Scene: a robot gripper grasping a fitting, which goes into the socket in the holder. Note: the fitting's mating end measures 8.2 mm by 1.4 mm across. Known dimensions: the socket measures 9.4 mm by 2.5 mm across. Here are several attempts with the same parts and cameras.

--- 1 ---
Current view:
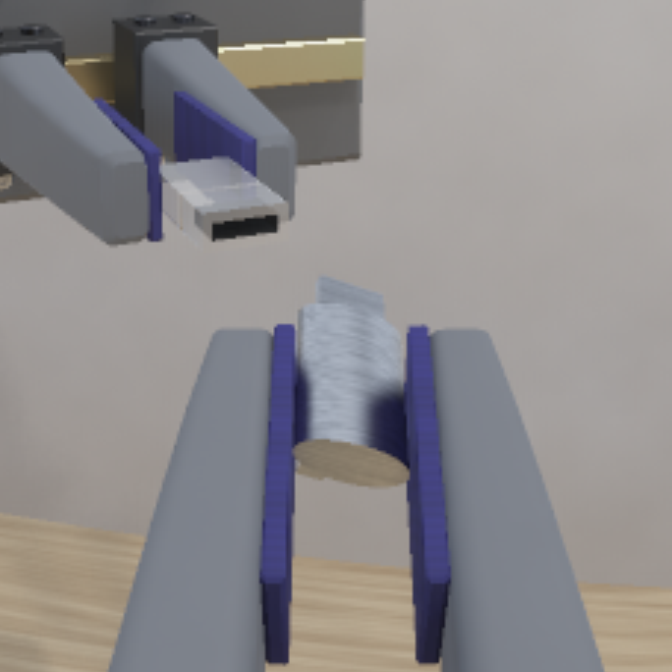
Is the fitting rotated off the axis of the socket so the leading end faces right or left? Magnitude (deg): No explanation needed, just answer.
25° right
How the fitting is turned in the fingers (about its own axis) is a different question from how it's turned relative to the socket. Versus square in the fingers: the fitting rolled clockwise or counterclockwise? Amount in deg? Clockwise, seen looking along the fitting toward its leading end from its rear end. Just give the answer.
22° clockwise
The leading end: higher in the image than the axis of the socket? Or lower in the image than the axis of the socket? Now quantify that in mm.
2 mm lower
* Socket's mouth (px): (246, 227)
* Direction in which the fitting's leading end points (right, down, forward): [0.00, -0.57, 0.82]
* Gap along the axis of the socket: 20 mm

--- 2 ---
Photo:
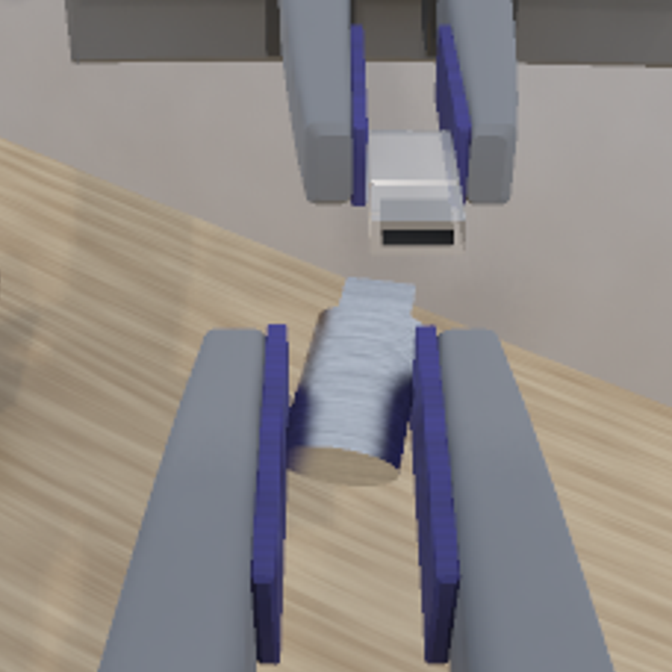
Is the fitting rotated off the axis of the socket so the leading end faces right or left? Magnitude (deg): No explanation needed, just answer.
11° right
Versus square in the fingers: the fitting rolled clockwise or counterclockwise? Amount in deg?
0°
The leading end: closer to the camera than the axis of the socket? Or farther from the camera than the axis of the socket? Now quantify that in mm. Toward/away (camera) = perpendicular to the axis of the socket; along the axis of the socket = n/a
4 mm closer
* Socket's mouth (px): (417, 238)
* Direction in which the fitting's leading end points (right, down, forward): [0.19, -0.60, 0.78]
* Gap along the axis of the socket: 14 mm

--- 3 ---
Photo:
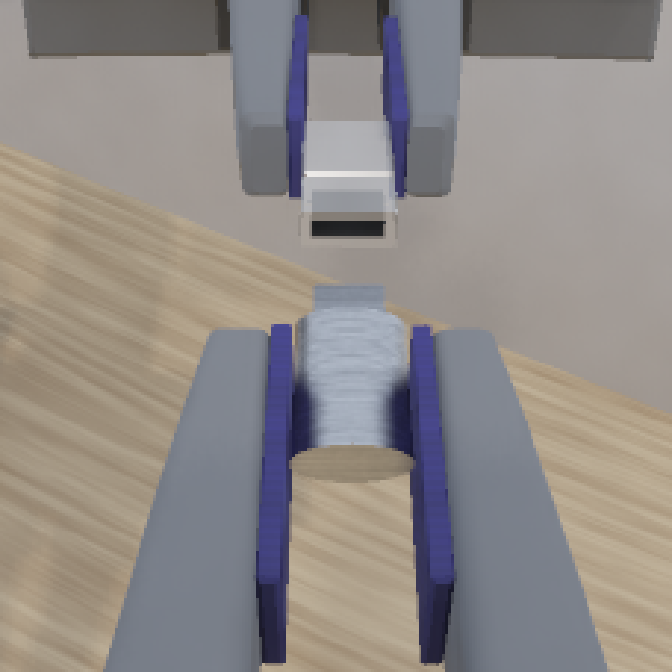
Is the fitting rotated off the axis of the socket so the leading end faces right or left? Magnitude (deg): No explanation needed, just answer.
0°
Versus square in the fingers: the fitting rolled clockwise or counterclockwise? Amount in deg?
0°
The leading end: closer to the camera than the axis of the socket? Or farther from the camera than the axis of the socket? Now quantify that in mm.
0 mm
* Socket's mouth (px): (348, 229)
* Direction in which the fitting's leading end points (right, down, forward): [0.00, -0.57, 0.82]
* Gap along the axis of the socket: 12 mm

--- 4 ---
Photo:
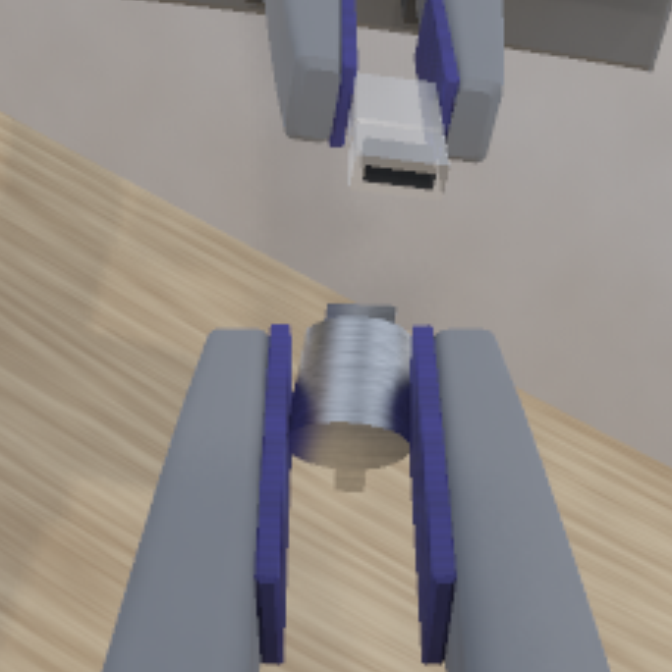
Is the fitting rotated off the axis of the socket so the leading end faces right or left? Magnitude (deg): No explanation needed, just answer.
3° right
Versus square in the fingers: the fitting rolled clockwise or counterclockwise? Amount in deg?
0°
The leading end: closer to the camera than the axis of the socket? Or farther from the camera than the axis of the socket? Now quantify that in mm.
6 mm farther
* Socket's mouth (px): (399, 177)
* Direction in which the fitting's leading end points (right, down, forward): [0.08, -0.41, 0.91]
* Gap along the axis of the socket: 18 mm

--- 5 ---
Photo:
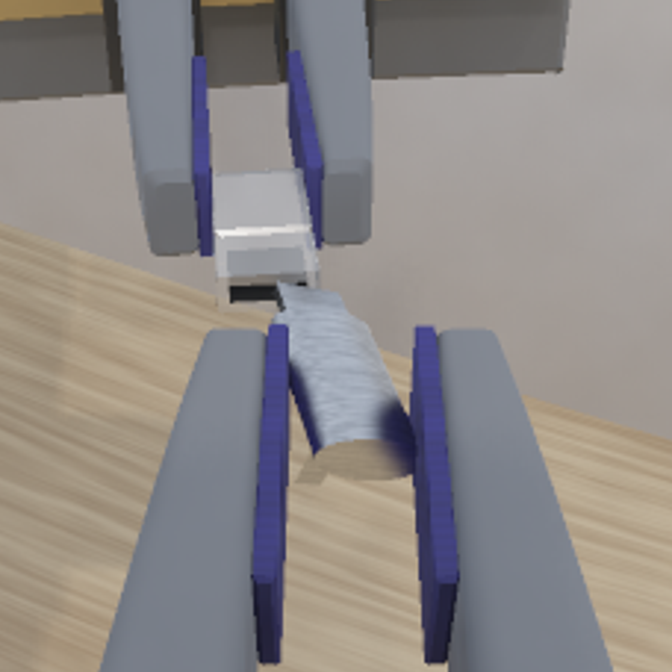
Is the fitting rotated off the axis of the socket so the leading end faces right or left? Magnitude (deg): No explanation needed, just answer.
8° left
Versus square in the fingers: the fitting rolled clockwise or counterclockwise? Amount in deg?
22° clockwise
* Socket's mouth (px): (268, 292)
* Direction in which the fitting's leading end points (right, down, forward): [-0.25, -0.55, 0.80]
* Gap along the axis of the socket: 1 mm

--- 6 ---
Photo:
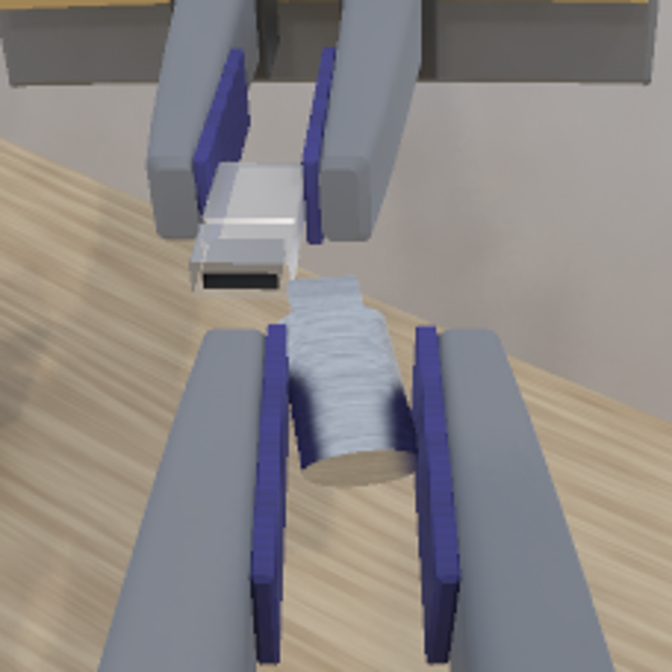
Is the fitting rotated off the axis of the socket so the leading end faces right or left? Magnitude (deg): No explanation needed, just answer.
14° left
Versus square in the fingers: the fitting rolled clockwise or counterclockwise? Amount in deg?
3° clockwise
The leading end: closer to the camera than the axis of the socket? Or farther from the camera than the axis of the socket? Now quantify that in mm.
4 mm closer
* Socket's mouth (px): (240, 281)
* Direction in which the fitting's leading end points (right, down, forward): [-0.16, -0.63, 0.76]
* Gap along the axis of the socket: 2 mm

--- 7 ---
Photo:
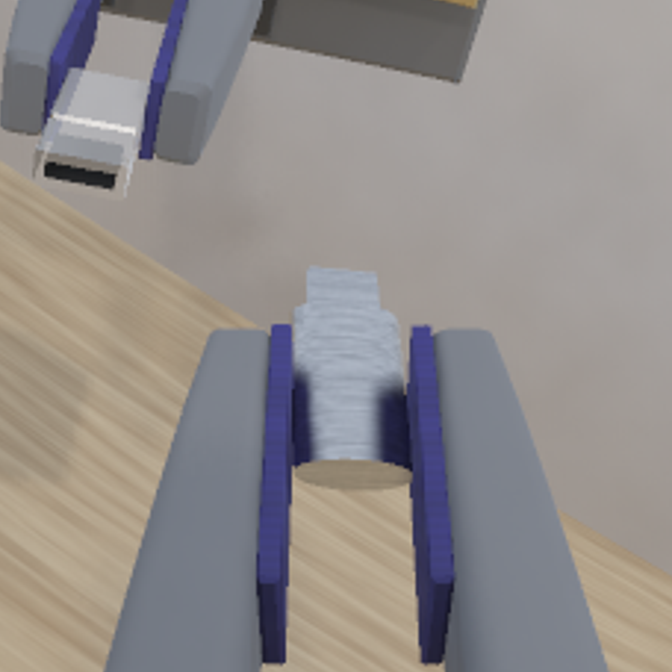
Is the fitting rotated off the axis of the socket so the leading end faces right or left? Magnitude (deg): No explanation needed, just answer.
4° left
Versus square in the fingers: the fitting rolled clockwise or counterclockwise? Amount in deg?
10° clockwise
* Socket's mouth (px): (79, 175)
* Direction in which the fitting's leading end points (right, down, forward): [-0.04, -0.69, 0.72]
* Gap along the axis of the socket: 16 mm

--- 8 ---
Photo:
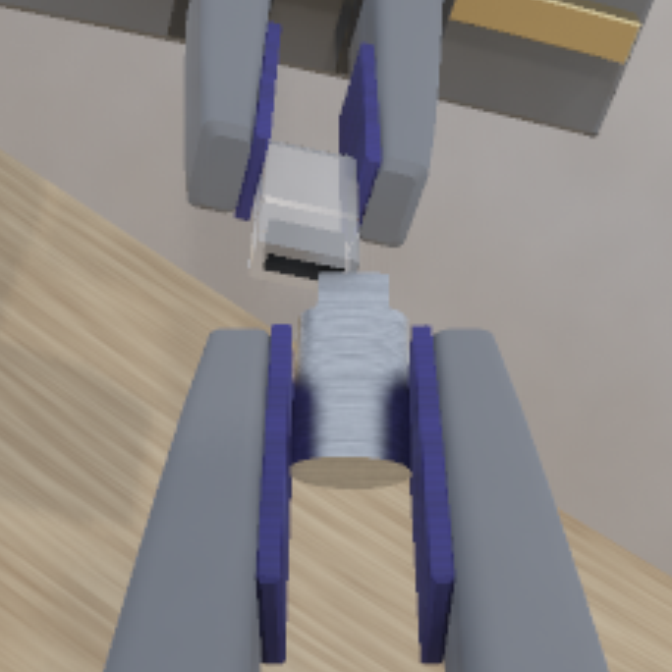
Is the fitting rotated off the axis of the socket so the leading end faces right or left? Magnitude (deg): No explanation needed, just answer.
1° right
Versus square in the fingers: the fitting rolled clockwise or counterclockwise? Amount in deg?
0°
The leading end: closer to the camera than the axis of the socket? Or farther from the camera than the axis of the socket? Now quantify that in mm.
1 mm farther
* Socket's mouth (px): (303, 269)
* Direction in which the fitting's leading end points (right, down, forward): [0.03, -0.67, 0.75]
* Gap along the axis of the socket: 0 mm
